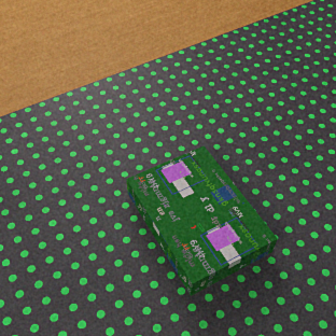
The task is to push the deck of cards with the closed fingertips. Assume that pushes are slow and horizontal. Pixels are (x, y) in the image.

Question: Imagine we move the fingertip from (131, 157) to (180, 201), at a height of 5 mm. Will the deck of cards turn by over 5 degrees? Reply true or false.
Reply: false
